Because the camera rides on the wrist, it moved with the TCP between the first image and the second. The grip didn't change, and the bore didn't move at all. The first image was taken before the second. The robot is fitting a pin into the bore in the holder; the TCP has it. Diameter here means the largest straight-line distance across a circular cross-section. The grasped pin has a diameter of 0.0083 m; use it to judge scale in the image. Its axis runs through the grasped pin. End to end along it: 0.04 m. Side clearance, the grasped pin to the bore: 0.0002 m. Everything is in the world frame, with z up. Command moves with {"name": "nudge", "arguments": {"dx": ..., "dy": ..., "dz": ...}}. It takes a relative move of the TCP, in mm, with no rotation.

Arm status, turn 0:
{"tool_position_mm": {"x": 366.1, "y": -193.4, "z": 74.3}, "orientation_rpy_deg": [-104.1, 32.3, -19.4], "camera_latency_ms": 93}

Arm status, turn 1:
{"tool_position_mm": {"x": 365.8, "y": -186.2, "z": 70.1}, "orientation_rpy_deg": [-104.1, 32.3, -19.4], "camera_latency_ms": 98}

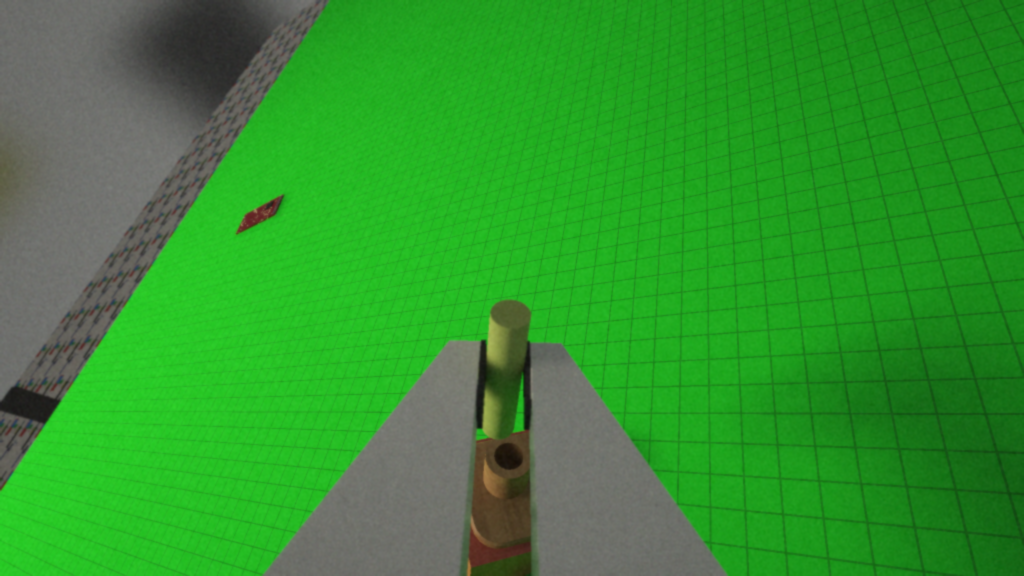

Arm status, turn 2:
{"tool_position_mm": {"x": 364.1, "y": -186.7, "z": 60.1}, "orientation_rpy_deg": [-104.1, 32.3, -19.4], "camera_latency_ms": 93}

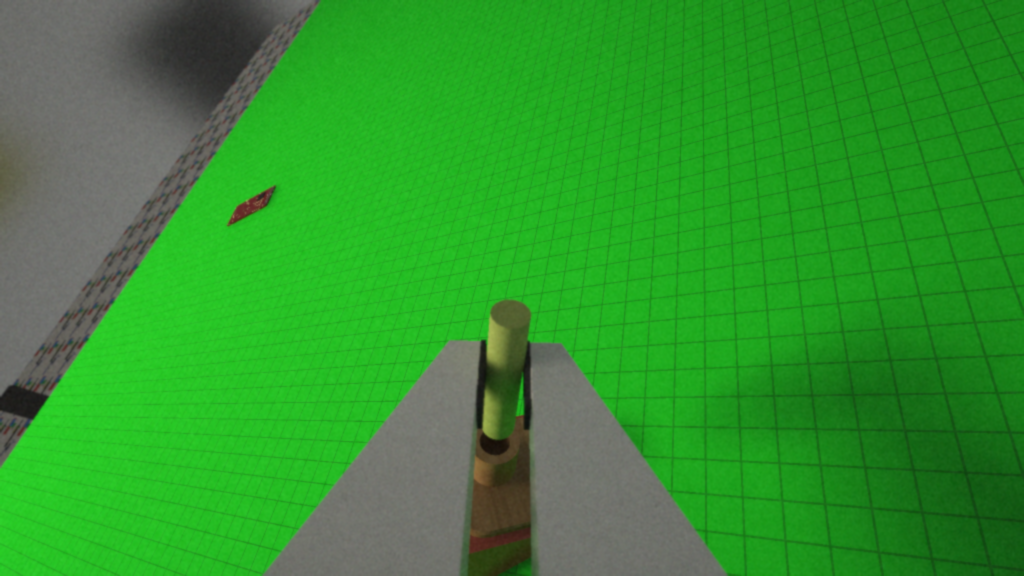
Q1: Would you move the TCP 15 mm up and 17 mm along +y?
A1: {"name": "nudge", "arguments": {"dx": 0.0, "dy": 17.0, "dz": 15.0}}
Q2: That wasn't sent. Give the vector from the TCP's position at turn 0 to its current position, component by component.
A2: {"x": -2.0, "y": 6.7, "z": -14.2}
